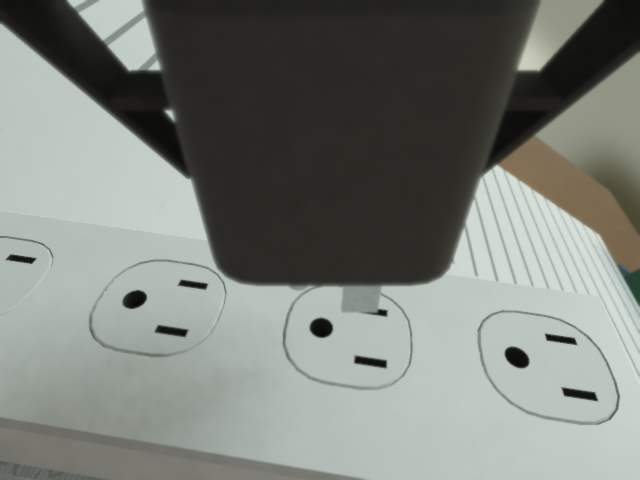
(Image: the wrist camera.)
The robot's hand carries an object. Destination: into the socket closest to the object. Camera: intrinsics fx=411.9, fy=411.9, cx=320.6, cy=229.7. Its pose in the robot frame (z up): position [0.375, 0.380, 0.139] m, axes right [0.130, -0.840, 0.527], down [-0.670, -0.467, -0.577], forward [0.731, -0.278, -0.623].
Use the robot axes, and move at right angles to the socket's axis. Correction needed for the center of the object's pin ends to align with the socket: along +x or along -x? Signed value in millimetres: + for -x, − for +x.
0
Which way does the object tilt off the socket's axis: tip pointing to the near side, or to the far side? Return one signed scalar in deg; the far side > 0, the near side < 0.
+2.1
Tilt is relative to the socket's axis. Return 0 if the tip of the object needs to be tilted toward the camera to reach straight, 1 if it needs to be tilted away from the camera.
0
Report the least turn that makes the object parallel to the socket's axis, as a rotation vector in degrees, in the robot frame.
[4, 2, -1]
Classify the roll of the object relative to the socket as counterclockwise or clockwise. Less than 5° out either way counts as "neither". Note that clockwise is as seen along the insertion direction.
Counterclockwise
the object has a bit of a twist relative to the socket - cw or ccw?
ccw
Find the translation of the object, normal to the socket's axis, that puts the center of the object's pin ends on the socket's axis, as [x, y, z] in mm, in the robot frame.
[0.4, -4.7, 2.5]
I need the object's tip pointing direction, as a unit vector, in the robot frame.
[0.03, -0.53, -0.85]
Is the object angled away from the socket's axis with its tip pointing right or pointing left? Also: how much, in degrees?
3.6° right
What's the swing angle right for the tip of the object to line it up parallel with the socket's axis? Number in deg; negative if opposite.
-3.6
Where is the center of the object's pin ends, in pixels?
[329, 282]
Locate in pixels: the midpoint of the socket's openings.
[348, 331]
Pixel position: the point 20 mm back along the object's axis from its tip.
[331, 201]
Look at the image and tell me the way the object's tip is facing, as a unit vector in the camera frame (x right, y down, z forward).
[0.00, 0.71, 0.70]
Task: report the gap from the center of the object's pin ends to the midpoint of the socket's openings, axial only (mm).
16
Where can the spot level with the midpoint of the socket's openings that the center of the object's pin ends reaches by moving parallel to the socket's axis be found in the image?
[323, 329]
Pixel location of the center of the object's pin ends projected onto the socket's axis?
[357, 284]
